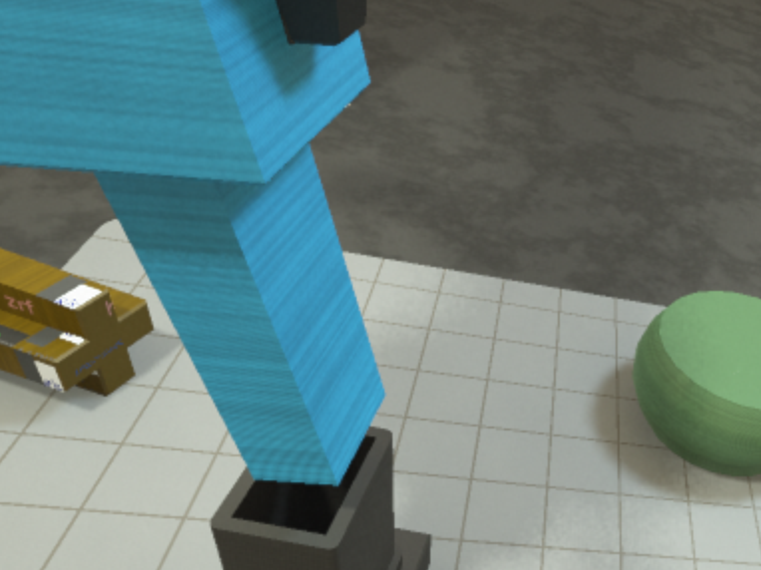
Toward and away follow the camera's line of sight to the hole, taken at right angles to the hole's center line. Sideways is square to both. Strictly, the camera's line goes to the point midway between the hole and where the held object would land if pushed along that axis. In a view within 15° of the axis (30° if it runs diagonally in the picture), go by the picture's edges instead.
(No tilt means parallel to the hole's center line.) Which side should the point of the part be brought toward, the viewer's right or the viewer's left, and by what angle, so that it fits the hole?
The viewer's left, 10.7°
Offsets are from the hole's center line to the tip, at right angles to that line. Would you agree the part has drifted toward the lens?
No
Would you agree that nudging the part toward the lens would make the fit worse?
No
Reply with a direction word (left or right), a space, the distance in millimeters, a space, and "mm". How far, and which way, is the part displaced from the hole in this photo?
right 3.6 mm
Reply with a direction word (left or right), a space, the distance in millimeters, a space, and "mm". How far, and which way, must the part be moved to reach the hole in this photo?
left 3.6 mm
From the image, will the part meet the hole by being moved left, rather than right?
Yes
